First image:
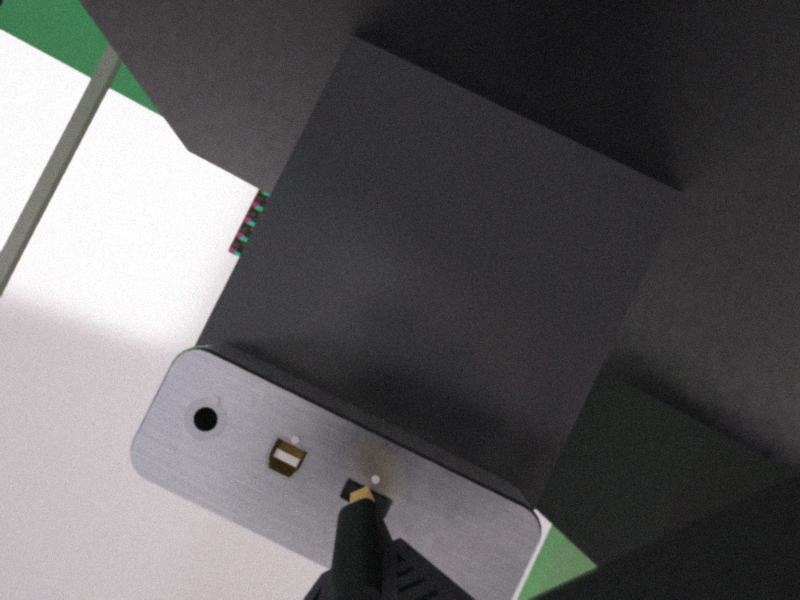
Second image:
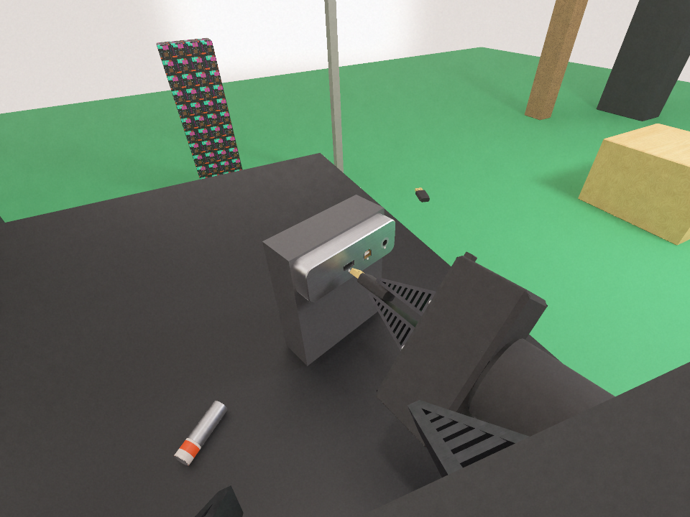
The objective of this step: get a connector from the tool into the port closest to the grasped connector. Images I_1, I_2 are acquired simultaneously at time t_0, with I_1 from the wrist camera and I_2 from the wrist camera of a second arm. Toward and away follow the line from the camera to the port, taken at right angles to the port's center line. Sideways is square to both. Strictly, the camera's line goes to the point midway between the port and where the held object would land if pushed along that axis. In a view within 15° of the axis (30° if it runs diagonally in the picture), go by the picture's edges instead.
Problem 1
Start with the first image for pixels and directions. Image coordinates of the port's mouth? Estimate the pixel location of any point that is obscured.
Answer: (366,498)
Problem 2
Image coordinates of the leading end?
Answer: (369,512)
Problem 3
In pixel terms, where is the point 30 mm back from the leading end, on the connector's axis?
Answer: (370,593)
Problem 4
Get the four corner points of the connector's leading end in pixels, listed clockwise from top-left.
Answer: (350,493), (367,485), (388,531), (370,539)
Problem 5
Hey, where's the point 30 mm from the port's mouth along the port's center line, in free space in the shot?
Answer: (357,558)
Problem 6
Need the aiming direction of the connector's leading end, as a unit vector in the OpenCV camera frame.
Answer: [-0.06, -0.01, 1.00]
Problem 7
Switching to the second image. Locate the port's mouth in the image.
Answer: (348,265)
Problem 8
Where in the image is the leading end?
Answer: (355,271)
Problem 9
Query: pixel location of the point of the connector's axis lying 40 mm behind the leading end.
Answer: (389,296)
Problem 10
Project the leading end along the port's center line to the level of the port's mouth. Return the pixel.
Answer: (348,266)
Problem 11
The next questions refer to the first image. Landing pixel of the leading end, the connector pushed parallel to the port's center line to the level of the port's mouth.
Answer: (370,498)
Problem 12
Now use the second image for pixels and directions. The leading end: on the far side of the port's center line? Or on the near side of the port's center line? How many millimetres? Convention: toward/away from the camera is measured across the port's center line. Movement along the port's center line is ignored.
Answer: 0 mm
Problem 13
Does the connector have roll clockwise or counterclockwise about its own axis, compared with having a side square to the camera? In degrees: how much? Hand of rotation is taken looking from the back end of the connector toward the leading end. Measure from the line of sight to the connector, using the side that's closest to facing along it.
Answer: Hard to tell from this view: somewhere between 8° counterclockwise and 37° counterclockwise. A closer look or another angle would help.
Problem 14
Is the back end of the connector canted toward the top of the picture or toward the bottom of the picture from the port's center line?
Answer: down
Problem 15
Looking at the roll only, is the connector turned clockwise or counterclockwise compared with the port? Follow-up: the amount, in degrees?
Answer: clockwise, 41°
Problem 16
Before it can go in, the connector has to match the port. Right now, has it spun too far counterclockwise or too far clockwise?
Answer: clockwise
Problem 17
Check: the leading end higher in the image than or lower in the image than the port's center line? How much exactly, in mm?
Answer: lower, 1 mm
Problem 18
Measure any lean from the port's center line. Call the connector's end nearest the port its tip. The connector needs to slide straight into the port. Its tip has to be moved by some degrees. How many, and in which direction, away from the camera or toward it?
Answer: 4 degrees, toward the camera.
